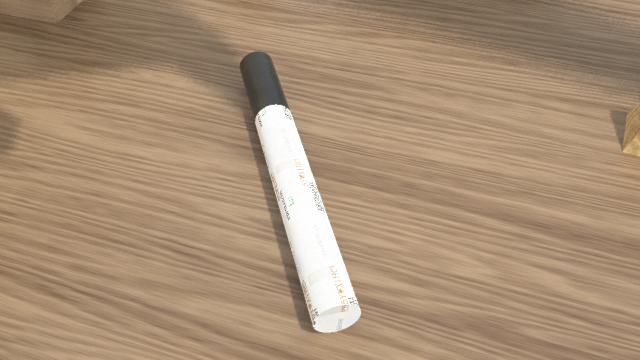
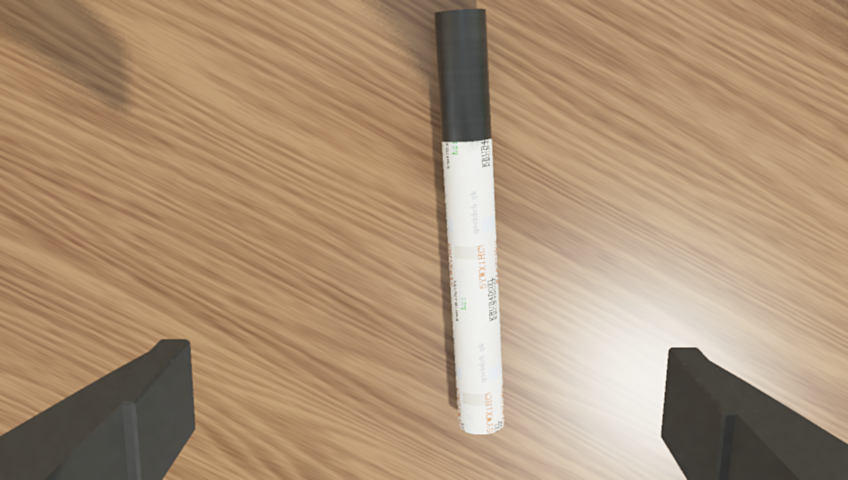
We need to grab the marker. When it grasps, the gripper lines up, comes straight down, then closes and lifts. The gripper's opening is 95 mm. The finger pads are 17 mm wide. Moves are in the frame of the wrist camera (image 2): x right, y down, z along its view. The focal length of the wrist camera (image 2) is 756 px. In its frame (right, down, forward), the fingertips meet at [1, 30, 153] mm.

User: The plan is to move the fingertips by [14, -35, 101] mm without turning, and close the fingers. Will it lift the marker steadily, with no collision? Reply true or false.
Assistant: true

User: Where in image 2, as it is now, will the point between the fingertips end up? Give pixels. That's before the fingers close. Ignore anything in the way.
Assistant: [467, 224]
